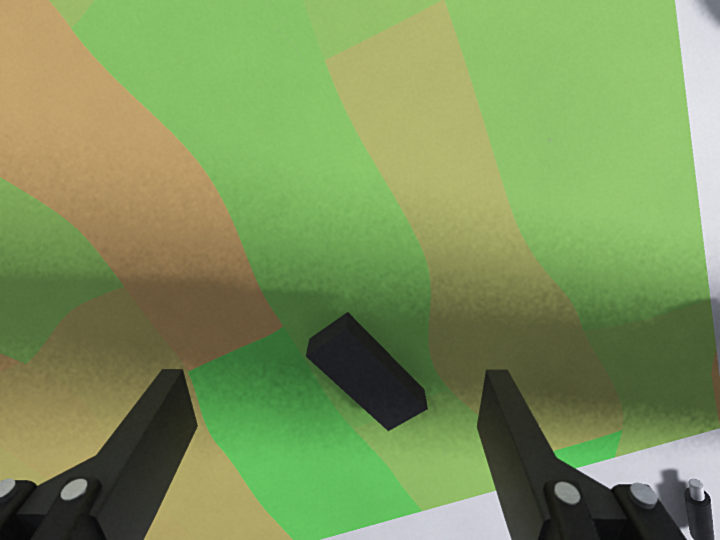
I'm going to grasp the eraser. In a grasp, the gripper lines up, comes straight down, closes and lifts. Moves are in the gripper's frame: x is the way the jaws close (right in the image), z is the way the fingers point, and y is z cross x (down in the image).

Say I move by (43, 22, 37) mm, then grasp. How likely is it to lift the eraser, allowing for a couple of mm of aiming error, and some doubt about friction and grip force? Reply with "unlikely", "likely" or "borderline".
unlikely
